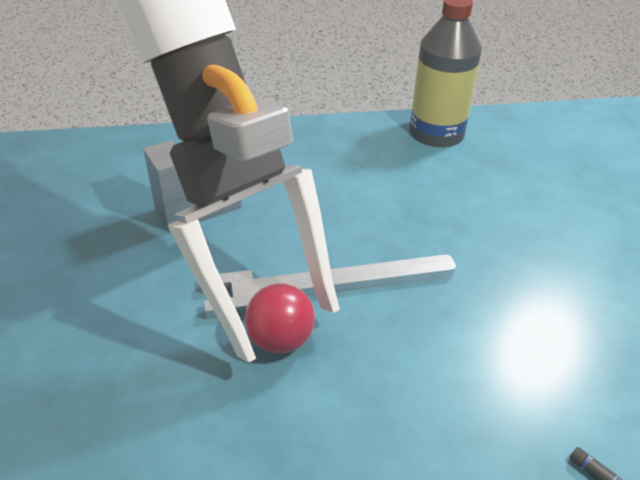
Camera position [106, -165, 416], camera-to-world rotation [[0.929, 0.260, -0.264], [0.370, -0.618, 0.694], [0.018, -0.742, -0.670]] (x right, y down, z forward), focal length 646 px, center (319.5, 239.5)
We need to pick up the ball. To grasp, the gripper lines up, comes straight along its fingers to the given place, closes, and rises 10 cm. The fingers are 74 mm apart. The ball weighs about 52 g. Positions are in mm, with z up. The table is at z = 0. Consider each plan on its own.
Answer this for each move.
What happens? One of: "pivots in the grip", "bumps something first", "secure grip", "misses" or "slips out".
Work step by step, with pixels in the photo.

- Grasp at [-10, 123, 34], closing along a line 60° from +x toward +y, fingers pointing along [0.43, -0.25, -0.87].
Open fingertips: [268, 363] and [346, 317]
Their height above the table: 34 mm
Way in: clear.
The fingers overlap it by 24 mm from their tips.
They meet a corner or a slope.
That's too steep for friction to hold.
Answer: slips out

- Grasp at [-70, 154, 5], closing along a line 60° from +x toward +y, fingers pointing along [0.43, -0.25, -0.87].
Open fingertips: [220, 334] and [293, 294]
Their height above the table: 5 mm
Way in: a finger hits the wrench at [288, 277].
Answer: bumps something first

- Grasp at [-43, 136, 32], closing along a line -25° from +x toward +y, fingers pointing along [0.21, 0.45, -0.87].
Open fingertips: [247, 291] and [309, 344]
Their height above the table: 32 mm
Way in: clear.
The fingers overlap it by 22 mm from their tips.
Width at the pads: 52 mm
Once gripped, the pads press on it about 15° from head-on.
Weight: about 52 g
Center of mass: [280, 318]
The pads can hold that.
Answer: secure grip

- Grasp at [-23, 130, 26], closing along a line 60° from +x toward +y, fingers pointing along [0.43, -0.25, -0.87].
Open fingertips: [257, 358] and [334, 313]
Their height above the table: 26 mm
Way in: clear.
The fingers overlap it by 38 mm from their tips.
Width at the pads: 50 mm
Once gripped, the pads press on it about 20° from head-on.
Weight: about 52 g
Center of mass: [280, 318]
The pads can hold that.
Answer: secure grip

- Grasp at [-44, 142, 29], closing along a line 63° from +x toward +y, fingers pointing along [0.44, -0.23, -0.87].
Open fingertips: [241, 337] and [314, 291]
Their height above the table: 29 mm
Way in: clear.
The fingers overlap it by 25 mm from their tips.
Width at the pads: 54 mm
Once gripped, the pads press on it about 15° from head-on.
Weight: about 52 g
Center of mass: [280, 318]
The pads can hold that.
Answer: secure grip
